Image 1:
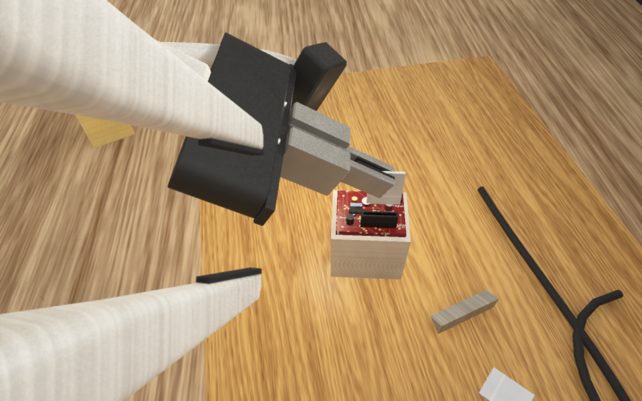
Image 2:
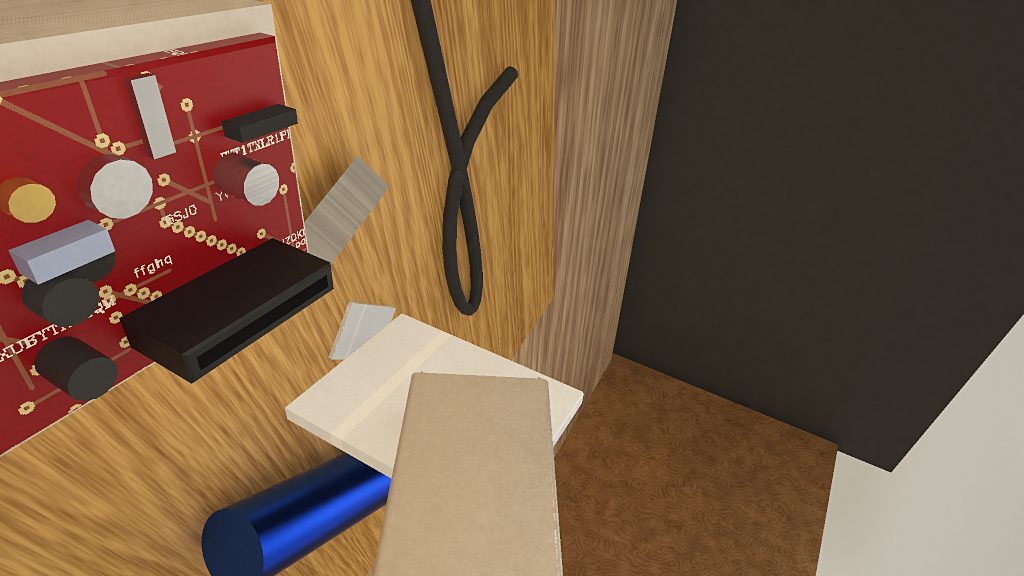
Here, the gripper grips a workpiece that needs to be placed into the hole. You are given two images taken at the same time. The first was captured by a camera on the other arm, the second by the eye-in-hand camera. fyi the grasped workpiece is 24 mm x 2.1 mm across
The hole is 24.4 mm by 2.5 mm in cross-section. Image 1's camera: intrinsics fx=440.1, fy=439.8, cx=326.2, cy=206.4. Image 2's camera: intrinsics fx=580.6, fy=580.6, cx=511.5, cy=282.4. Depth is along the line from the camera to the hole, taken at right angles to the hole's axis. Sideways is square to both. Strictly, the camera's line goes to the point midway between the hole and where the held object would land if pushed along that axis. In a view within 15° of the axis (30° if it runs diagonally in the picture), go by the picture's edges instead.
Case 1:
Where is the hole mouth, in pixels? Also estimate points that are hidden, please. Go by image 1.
(379, 213)
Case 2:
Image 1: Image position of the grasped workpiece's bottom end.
(383, 203)
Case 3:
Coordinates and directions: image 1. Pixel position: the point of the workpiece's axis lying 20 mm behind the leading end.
(385, 184)
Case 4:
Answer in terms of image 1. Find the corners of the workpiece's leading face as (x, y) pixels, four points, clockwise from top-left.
(366, 201), (399, 202), (399, 204), (366, 203)
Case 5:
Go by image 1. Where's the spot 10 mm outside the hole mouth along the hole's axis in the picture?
(381, 205)
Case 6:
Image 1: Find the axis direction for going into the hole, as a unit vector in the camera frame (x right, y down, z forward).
[0.00, 0.63, 0.78]
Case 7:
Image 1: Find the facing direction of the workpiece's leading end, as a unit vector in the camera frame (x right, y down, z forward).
[0.00, 0.64, 0.77]
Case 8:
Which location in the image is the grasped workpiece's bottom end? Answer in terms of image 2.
(349, 360)
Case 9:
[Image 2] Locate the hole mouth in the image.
(269, 318)
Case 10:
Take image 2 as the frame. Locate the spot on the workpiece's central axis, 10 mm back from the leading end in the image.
(404, 387)
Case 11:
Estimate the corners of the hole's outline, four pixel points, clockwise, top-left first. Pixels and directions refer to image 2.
(196, 357), (326, 274), (328, 286), (200, 370)
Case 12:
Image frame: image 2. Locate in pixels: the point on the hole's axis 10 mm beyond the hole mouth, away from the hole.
(318, 342)
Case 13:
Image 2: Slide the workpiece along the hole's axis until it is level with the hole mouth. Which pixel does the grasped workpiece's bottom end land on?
(276, 323)
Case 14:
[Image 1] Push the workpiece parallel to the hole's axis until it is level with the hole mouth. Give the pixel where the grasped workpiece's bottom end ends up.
(381, 215)
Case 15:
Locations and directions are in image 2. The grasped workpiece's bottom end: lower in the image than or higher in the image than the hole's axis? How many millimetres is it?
0 mm
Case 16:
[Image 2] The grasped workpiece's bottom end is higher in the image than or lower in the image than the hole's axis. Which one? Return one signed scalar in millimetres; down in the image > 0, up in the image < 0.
0
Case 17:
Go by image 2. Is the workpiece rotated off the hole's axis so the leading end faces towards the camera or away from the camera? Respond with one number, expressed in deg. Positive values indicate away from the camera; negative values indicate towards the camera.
0
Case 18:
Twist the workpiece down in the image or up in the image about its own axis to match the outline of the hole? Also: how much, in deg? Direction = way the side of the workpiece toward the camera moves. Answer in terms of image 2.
0°
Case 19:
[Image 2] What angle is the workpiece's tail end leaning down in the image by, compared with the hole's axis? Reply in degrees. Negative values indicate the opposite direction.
0
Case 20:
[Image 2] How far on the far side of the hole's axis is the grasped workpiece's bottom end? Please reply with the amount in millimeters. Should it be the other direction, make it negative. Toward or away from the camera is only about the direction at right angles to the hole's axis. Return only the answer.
2
